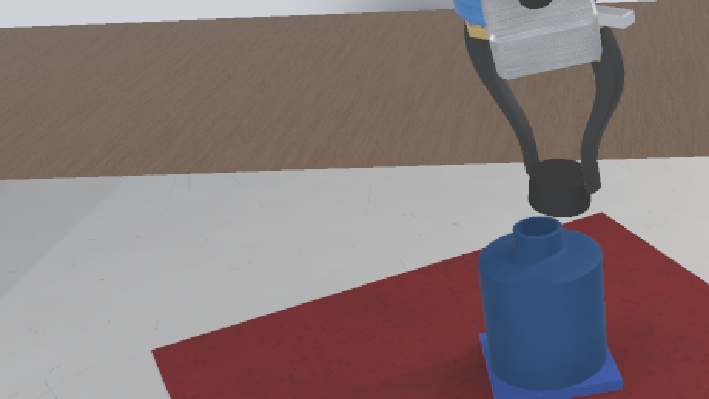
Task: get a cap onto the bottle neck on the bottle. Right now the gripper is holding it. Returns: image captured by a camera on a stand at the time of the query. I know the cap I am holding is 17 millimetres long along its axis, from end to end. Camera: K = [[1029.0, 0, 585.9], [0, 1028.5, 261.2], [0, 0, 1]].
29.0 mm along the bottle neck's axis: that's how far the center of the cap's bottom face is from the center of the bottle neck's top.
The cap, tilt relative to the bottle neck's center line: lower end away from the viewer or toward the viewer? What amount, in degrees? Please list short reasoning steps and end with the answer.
If it were straight, the cap would be seen about 65° from end-on
It's seen about 59° from end-on
Its rear end leans 65 - 59 = 6° toward the viewer, so its lower end points away from the viewer
Answer: Away, 6 deg
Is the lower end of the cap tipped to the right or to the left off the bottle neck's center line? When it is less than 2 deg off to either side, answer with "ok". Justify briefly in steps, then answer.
Lower end at (559, 201)
10 mm back along its center line: (560, 185)
If it were straight, that would be at (558, 184)
The difference has a component of 2.3 px to the right
At about 1.9 px/mm, that's 2.3 / 1.9 = 1.2 mm
Its rear end leans asin(1.2 / 10) = 7° that way, so its lower end points to the left
Answer: Left
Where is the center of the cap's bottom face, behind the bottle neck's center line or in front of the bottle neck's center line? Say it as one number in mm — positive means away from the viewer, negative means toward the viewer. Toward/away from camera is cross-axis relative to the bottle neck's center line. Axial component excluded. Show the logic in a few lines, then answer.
Lower end at (559, 201), bottle neck at (537, 226)
Gap along the axis ≈ 29.0 mm
Pushed straight on, it lands at (562, 249)
Its miss has a component of 24.7 px toward the viewer
Scale that way ≈ 0.81 px/mm
Offset = 24.7 / 0.81 = 30.5 mm
Answer: -30.5
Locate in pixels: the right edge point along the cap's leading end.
(590, 202)
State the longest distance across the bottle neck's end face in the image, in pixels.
48 px
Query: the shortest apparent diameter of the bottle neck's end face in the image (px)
21 px
